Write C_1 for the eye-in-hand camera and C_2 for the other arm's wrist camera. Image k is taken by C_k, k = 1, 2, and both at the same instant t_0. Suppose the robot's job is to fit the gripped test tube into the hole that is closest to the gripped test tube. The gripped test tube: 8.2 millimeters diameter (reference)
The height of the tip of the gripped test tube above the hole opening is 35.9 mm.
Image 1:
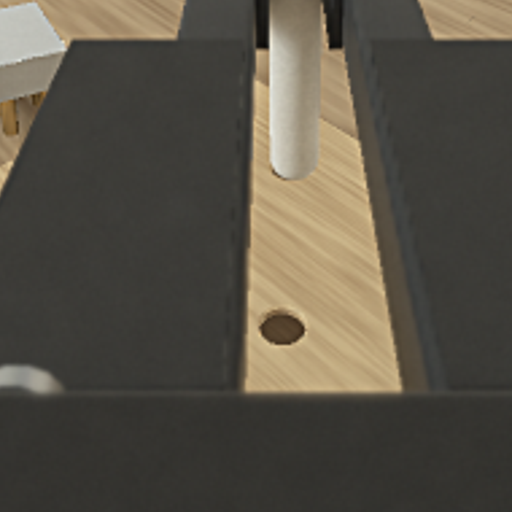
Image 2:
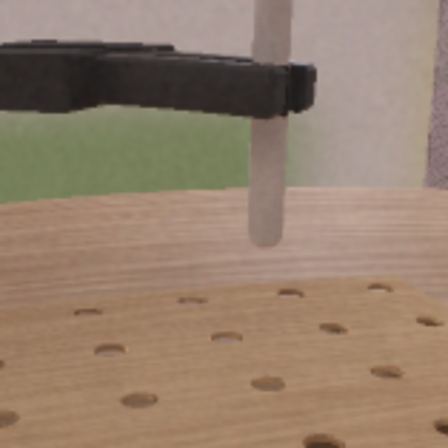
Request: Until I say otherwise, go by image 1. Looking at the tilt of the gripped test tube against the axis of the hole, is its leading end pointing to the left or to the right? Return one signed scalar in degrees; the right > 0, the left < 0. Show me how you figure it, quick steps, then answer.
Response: Leading end at [294, 174]
30 mm back along its center line: [295, 17]
If it were straight, that would be at [296, 17]
The difference has a component of 0.7 px to the left
At about 6.41 px/mm, that's 0.7 / 6.41 = 0.1 mm
Its back end leans asin(0.1 / 30) = 0° that way
Answer: 0
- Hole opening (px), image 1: [282, 324]
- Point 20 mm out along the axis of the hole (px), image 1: [283, 240]
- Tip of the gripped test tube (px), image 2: [264, 247]
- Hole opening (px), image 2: [269, 383]
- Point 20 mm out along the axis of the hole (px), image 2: [272, 309]
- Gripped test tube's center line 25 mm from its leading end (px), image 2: [268, 144]
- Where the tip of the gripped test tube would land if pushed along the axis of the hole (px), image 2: [258, 384]
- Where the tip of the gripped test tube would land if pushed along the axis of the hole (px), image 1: [292, 333]
